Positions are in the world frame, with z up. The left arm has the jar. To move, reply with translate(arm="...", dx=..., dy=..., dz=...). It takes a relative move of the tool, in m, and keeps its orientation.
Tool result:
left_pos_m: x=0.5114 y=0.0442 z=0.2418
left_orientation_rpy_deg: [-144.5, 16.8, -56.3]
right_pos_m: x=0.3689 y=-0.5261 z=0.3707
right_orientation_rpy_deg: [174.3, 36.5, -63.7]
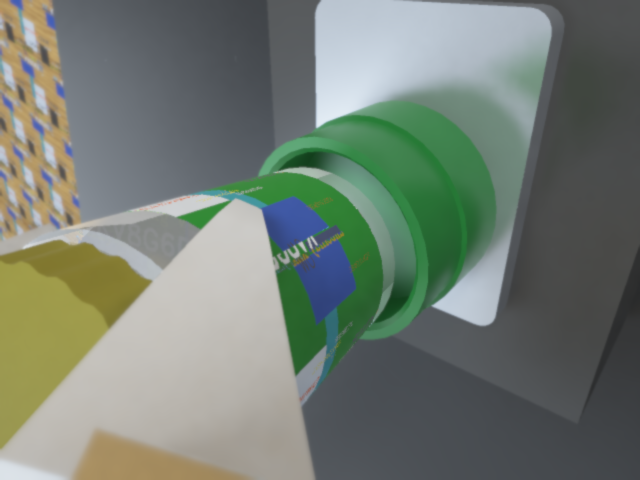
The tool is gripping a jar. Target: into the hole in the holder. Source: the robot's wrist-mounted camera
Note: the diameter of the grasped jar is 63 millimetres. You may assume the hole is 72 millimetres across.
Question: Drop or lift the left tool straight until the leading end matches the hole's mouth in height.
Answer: translate(arm="left", dx=0.0000, dy=0.0000, dz=-0.0170)
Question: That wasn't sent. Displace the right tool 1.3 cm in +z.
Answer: translate(arm="right", dx=0.0000, dy=0.0000, dz=0.0130)
